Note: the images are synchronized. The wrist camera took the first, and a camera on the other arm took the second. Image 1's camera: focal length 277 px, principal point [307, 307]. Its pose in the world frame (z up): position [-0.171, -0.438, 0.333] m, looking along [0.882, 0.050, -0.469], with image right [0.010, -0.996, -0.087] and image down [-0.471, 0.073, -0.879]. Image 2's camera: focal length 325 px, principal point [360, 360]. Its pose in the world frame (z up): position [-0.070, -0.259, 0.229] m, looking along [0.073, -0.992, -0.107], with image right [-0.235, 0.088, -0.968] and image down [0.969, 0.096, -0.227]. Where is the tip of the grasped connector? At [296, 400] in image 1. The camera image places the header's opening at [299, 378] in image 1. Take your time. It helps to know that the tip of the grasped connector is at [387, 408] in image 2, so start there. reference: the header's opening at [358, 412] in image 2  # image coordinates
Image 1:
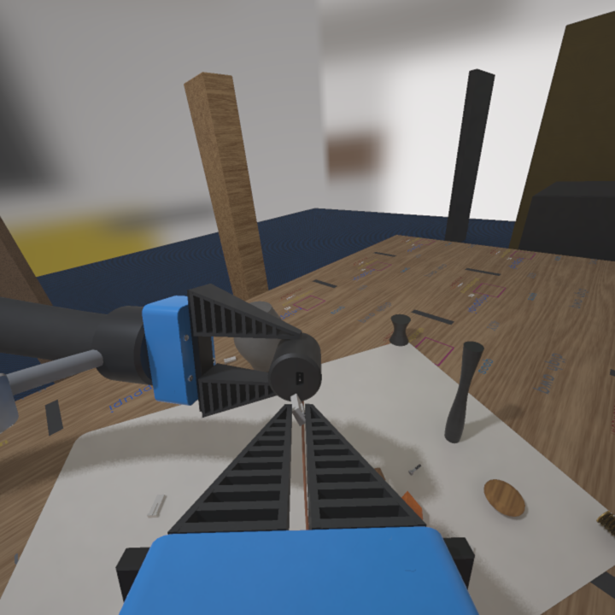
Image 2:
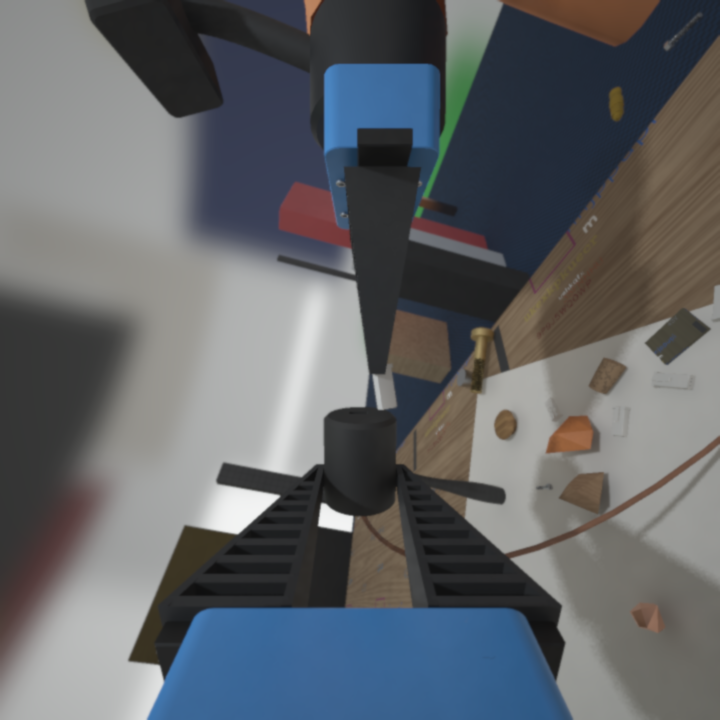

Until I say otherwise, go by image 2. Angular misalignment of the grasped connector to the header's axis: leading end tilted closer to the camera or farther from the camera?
Closer
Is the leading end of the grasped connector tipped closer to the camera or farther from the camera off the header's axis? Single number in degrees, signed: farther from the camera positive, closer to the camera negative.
-8
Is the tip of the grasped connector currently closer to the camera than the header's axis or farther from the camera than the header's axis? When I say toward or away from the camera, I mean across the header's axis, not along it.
Closer
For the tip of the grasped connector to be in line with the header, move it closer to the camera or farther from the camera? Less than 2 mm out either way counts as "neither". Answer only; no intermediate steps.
neither
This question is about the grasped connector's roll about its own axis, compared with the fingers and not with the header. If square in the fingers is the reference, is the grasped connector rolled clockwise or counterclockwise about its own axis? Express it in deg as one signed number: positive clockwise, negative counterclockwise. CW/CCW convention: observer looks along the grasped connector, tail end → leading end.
-28
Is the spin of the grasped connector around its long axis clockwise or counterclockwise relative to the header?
Counterclockwise
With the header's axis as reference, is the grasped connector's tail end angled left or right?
Left
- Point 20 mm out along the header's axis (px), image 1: [297, 395]
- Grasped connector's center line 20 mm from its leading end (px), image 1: [299, 415]
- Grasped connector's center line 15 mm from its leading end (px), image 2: [383, 378]
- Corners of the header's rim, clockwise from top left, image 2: [349, 411], [368, 411], [368, 414], [348, 414]
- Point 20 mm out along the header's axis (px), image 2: [358, 373]
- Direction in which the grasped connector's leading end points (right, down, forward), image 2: [0.15, 0.99, -0.05]
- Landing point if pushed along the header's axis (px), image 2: [387, 413]
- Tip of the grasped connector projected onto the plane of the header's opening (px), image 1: [296, 398]
